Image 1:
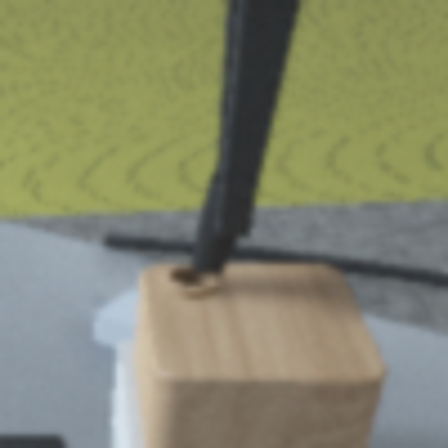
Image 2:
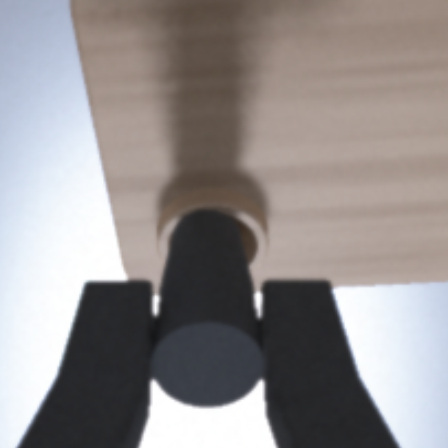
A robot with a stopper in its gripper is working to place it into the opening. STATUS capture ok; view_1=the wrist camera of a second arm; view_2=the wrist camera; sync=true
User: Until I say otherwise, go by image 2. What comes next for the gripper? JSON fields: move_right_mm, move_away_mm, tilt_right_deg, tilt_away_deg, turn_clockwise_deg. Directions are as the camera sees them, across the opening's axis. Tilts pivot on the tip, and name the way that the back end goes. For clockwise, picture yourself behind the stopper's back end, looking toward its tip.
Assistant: {"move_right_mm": 0.9, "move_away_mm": 4.2, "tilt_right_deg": 0, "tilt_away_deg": 9, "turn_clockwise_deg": 0}
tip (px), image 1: [207, 267]
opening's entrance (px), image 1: [192, 275]
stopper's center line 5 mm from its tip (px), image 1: [211, 253]
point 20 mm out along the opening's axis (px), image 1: [199, 217]
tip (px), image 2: [206, 238]
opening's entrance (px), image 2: [212, 247]
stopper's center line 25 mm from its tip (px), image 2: [207, 344]
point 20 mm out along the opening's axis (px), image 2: [213, 344]
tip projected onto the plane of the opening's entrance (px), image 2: [206, 227]
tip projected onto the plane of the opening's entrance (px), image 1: [206, 274]
